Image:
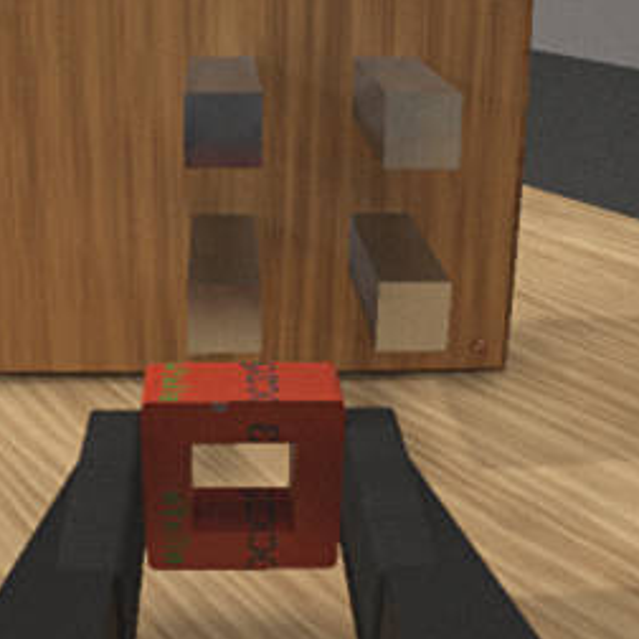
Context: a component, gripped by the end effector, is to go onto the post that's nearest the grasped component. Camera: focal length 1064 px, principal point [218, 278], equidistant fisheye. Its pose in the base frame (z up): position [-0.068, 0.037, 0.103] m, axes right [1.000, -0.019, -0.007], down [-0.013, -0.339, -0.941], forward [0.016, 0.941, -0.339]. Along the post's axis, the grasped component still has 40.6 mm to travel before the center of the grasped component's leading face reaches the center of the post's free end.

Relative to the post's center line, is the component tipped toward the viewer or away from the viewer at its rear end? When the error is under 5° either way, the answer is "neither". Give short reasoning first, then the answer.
Leading end at [241, 445]
10 mm back along its center line: [242, 481]
If it were straight, that would be at [242, 481]
The difference has a component of 0.0 px away from the viewer
At about 6.4 px/mm, that's 0.0 / 6.4 = 0.0 mm
Its rear end leans asin(0.0 / 10) = 0° that way
Answer: neither
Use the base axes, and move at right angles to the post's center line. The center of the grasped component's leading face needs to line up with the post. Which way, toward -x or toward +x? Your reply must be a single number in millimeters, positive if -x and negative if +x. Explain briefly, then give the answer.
Move to the right ≈ -2.0 mm, along [1.00, -0.02, 0.03]
Move away from the viewer ≈ -3.1 mm, along [0.03, 0.00, -1.00]
x: -2.0 × 1.0 + -3.1 × 0.03 = -2.1 mm
Answer: 2.1
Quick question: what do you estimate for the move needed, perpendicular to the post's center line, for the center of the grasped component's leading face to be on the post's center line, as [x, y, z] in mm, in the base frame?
[-2.1, 0.0, 3.0]
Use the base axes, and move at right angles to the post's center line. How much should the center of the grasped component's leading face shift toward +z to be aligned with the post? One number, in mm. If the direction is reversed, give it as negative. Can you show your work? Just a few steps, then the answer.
Move to the right ≈ -2.0 mm, along [1.00, -0.02, 0.03]
Move away from the viewer ≈ -3.1 mm, along [0.03, 0.00, -1.00]
z: -2.0 × 0.03 + -3.1 × -1.0 = 3.0 mm
Answer: 3.0
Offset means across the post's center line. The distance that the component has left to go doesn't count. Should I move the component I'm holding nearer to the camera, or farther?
I should move it nearer.
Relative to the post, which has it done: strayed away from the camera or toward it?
away
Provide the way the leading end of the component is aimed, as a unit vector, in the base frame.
[0.02, 1.00, 0.00]
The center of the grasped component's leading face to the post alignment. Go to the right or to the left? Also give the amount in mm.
left, 2.0 mm
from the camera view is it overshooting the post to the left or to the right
to the right
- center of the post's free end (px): [224, 319]
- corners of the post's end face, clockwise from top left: [186, 284], [261, 284], [260, 352], [187, 353]
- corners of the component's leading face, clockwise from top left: [145, 362], [336, 360], [329, 521], [152, 523]
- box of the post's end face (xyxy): [186, 284, 261, 353]
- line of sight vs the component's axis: 29°
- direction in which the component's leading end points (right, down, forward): [0.00, -0.34, 0.94]
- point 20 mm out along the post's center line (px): [225, 366]
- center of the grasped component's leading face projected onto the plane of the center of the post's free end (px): [236, 335]
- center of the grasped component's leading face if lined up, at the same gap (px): [226, 427]
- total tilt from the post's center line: 0°
